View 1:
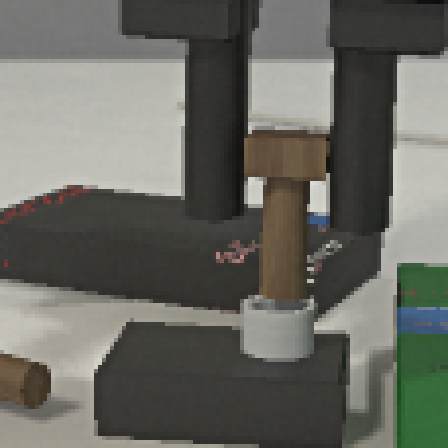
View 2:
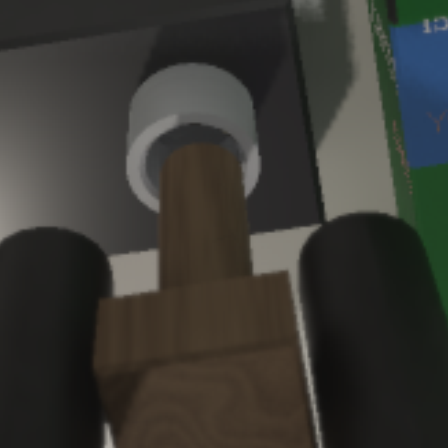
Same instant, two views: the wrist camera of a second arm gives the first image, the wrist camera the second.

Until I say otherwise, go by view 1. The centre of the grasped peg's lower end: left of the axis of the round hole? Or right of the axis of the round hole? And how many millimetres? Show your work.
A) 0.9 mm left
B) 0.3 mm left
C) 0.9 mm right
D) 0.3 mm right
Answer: Leading end at [282, 295], round hole at [278, 304]
Gap along the axis ≈ 2.0 mm
Pushed straight in, it lands at [282, 304]
Its miss has a component of 4.1 px right
Scale that way ≈ 4.67 px/mm
Offset = 4.1 / 4.67 = 0.9 mm
Answer: C
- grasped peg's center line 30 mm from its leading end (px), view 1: [288, 155]
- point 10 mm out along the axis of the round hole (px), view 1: [279, 258]
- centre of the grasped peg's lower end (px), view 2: [201, 178]
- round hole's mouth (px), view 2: [193, 167]
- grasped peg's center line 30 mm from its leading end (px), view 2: [210, 389]
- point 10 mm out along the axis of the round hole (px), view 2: [195, 228]
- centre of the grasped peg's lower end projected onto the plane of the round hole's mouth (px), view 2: [200, 167]
